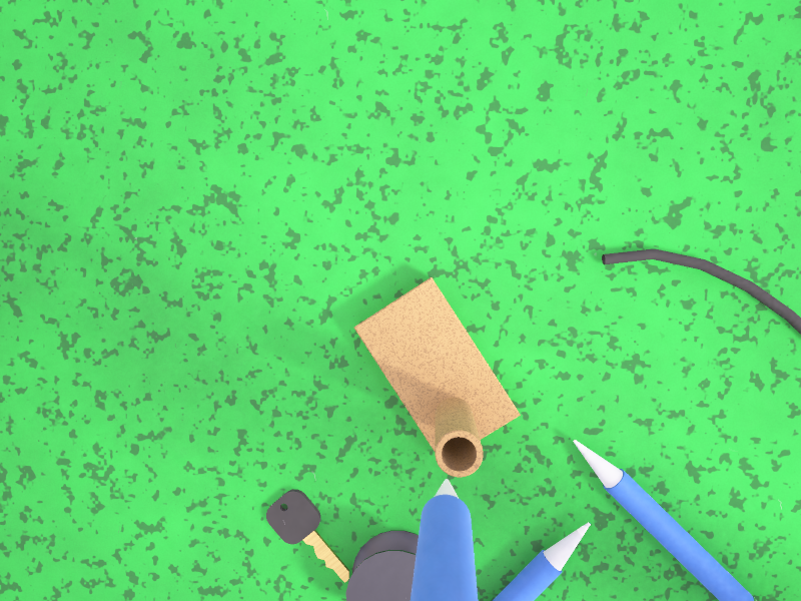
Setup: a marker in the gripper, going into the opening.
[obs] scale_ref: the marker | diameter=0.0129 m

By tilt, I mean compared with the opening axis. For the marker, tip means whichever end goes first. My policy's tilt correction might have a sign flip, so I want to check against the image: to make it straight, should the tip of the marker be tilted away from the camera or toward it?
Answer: The tip should be tilted toward the camera.
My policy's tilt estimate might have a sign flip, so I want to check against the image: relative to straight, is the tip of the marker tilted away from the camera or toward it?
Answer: The tip is tilted away from the camera.
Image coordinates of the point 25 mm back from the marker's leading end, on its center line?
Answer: (445, 516)
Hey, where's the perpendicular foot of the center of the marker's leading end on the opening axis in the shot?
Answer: (464, 494)
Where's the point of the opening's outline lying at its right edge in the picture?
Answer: (476, 452)
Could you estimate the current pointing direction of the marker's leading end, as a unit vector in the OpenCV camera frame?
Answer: [0.09, -0.03, 1.00]
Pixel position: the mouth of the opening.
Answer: (459, 454)
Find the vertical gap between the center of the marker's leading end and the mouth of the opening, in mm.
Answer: 36.3
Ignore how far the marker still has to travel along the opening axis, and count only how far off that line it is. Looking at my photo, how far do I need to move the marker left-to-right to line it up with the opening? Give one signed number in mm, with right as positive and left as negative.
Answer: +5.1 mm
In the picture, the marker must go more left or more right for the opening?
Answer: More right
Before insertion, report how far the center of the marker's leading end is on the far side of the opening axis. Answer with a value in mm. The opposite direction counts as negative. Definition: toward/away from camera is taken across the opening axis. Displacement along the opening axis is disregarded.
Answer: -4.7
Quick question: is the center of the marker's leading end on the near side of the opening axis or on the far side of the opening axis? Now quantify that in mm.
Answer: 4.7 mm to the near side
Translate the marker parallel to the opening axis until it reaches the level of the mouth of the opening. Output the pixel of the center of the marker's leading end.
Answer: (444, 443)
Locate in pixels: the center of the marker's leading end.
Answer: (446, 480)
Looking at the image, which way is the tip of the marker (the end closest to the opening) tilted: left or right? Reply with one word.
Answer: right
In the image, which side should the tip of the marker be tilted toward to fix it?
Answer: Left
